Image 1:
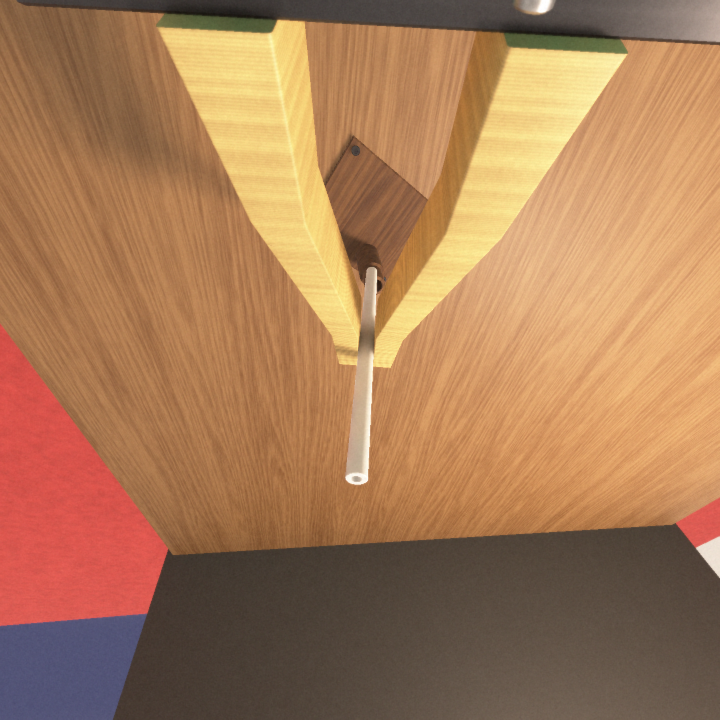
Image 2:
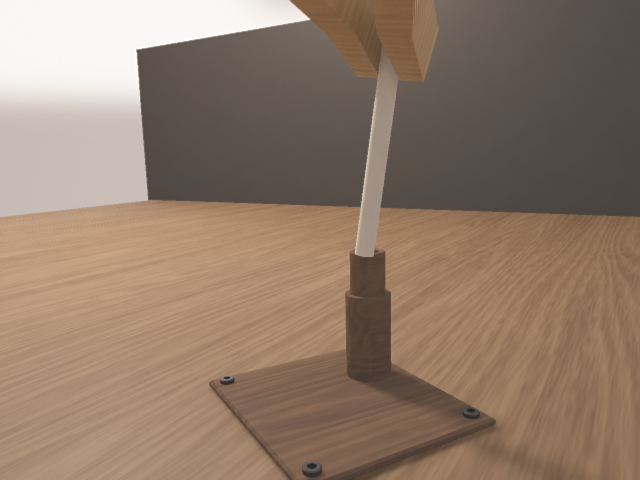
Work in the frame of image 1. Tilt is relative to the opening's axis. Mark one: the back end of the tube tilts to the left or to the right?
left

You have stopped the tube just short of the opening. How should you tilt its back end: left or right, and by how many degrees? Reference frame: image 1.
Right, 8°

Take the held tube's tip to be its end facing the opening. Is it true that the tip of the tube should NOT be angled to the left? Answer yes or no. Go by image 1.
no

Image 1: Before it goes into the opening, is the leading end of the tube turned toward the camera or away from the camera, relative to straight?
away

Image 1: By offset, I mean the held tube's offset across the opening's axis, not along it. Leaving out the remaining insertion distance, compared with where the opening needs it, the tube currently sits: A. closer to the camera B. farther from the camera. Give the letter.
A
